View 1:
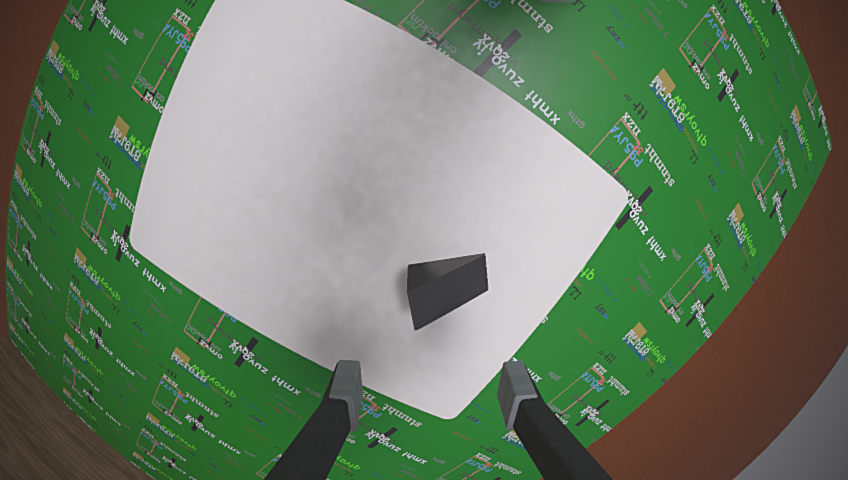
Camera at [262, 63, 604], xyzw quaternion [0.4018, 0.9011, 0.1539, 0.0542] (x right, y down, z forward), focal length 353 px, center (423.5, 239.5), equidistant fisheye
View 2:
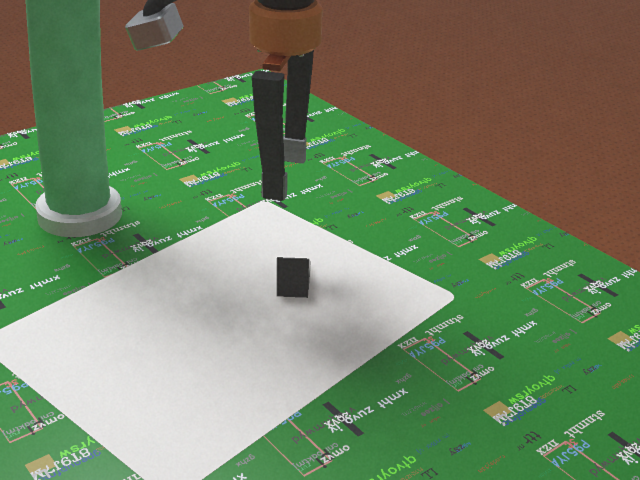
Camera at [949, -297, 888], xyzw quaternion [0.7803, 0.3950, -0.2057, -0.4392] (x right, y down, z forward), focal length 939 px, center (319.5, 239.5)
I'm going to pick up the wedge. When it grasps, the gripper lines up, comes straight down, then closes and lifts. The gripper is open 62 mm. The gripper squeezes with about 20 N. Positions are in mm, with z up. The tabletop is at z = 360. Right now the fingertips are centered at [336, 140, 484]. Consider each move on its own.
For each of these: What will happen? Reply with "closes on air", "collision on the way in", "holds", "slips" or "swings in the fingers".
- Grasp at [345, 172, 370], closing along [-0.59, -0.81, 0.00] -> collision on the way in
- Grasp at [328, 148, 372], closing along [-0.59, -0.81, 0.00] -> holds
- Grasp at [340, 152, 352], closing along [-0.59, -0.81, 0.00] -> collision on the way in
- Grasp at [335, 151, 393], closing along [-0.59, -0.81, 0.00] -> holds
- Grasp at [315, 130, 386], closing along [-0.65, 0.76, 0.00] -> closes on air
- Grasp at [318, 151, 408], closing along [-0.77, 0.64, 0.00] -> closes on air
